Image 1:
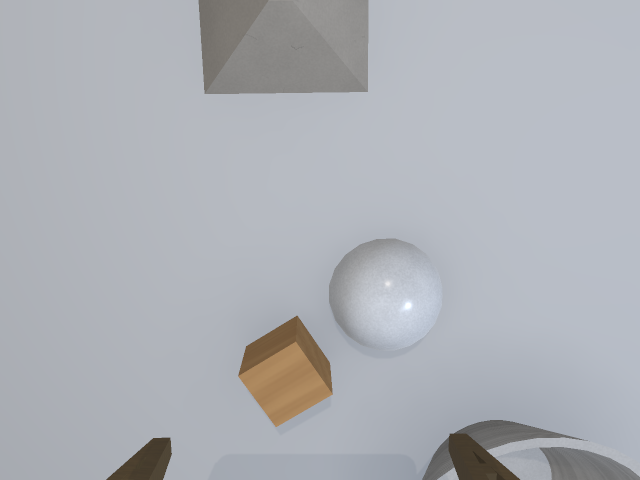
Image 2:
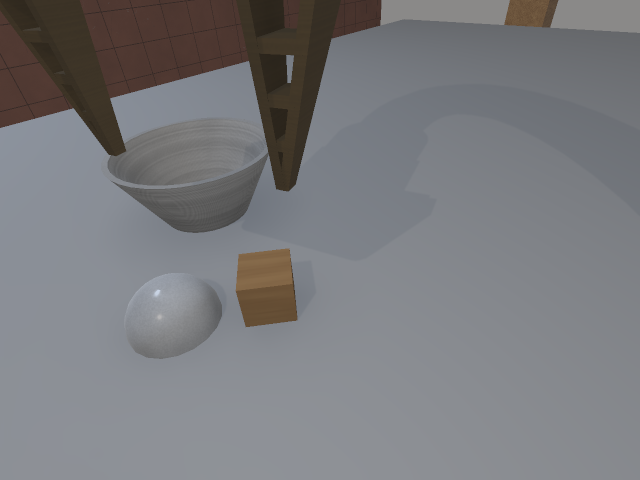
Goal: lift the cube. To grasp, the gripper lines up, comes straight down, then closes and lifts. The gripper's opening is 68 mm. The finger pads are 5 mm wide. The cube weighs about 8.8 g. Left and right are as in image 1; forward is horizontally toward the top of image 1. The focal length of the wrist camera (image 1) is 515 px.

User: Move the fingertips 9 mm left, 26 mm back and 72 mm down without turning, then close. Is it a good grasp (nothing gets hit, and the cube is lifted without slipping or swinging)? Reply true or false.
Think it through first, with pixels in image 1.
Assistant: Open fingertips: [200, 390] and [373, 387]
Their height above the table: 9 mm
Way in: clear.
The fingers overlap it by 16 mm from their tips.
They meet a corner or a slope.
That's too steep for friction to hold.
Answer: false
